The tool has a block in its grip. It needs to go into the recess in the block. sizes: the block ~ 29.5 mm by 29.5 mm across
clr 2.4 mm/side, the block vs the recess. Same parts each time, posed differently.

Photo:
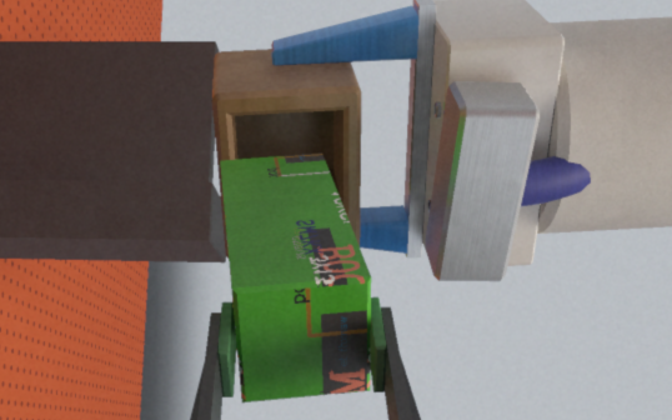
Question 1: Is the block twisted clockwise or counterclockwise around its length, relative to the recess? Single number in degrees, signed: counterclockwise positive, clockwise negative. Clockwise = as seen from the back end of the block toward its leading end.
0
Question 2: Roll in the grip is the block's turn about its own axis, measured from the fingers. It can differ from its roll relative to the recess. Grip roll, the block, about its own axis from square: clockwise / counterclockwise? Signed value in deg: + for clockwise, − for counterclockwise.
0
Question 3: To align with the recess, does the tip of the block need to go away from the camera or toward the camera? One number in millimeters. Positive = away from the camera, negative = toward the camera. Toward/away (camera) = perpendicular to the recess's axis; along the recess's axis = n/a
-2
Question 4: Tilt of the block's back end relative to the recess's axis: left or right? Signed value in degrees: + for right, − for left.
3
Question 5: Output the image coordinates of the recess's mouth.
(289, 166)
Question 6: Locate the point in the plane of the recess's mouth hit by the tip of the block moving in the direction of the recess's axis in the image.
(271, 174)
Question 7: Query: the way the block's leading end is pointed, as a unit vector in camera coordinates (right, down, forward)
[-0.10, -0.51, 0.86]
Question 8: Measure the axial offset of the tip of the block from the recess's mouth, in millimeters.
20 mm

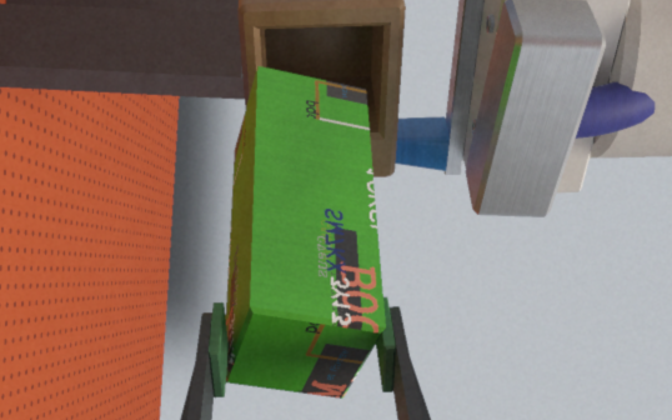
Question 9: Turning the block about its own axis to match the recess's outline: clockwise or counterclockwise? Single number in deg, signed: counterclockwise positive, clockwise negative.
17
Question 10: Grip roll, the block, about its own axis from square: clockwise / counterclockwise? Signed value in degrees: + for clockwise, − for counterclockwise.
16
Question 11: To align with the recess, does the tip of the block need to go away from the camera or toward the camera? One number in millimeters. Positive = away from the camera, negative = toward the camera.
0
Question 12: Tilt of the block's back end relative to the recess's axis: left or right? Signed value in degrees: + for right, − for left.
-1
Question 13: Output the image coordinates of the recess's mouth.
(322, 86)
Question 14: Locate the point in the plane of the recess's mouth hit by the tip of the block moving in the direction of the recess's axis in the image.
(297, 88)
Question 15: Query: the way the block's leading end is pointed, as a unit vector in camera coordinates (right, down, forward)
[0.00, -0.81, 0.59]
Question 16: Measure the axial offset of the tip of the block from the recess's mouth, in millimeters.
15 mm
